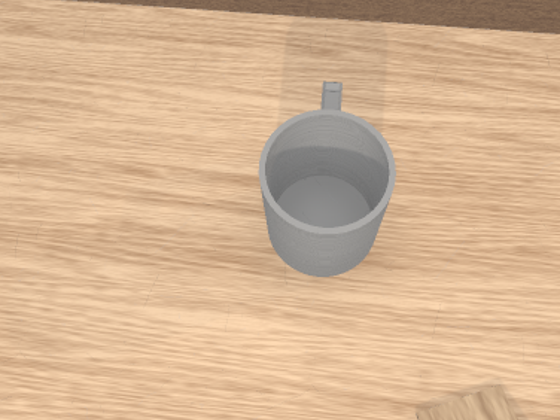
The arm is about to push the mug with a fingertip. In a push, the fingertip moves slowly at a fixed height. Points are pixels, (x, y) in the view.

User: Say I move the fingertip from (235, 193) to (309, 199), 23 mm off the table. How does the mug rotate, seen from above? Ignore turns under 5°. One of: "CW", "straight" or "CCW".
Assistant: straight
